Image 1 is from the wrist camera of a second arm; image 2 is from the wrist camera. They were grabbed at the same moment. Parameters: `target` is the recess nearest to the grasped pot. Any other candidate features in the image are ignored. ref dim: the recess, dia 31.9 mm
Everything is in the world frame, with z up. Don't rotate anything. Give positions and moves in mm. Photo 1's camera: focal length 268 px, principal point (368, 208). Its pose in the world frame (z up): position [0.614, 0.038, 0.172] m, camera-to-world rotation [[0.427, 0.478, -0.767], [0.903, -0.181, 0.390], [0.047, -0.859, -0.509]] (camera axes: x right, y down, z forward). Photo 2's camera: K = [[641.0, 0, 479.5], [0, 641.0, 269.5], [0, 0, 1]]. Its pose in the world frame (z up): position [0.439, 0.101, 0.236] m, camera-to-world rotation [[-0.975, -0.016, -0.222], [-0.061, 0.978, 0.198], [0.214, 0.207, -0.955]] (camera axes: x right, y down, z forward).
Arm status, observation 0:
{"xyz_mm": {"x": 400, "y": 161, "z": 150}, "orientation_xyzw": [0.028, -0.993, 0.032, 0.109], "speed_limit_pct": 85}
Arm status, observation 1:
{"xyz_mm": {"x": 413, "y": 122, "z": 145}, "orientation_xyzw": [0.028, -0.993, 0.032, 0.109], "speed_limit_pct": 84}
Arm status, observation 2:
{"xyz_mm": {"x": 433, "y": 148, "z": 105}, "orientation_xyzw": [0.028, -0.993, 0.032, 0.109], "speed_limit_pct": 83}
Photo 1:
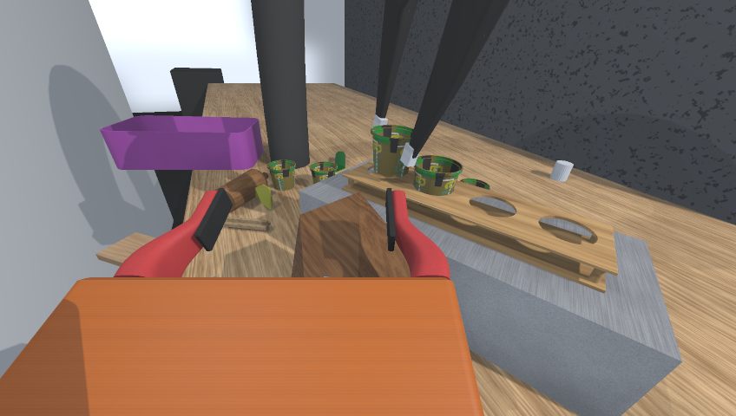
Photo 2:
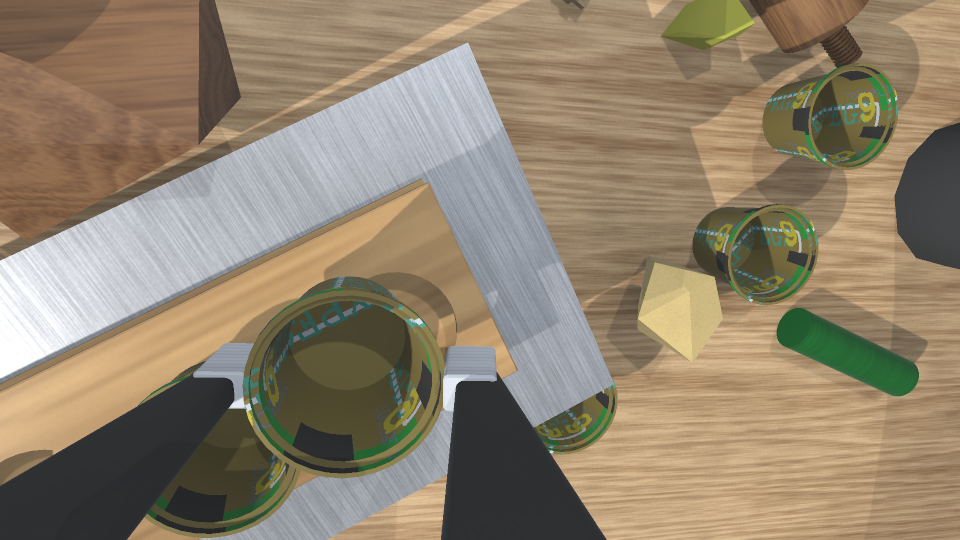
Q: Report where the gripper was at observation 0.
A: {"x": 400, "y": 161, "z": 150}
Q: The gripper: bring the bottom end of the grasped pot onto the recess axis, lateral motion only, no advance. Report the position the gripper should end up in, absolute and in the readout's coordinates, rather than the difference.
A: {"x": 421, "y": 150, "z": 105}
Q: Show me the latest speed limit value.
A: 83%
